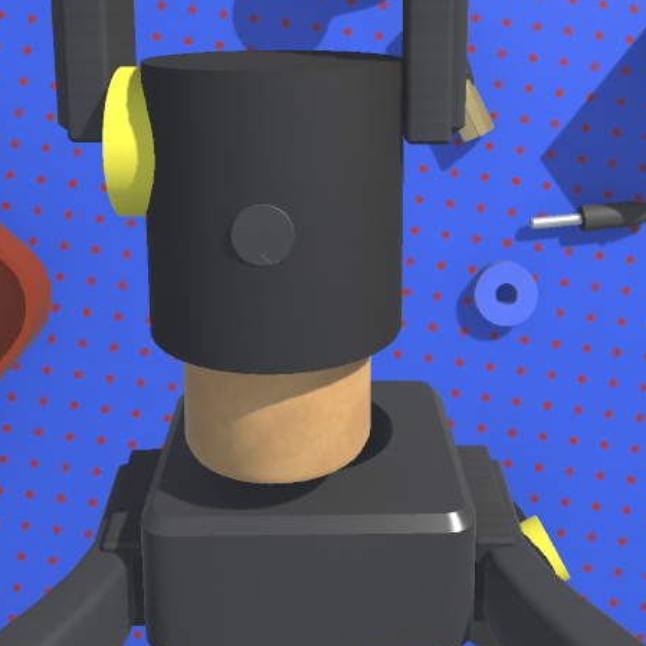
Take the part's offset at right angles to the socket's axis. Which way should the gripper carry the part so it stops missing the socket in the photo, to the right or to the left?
It should carry it to the right.
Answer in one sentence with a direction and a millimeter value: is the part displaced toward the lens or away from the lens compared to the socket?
It is displaced 12.2 mm toward the lens.
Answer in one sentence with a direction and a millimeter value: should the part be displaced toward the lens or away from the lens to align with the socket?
It should be displaced 12.2 mm away from the lens.
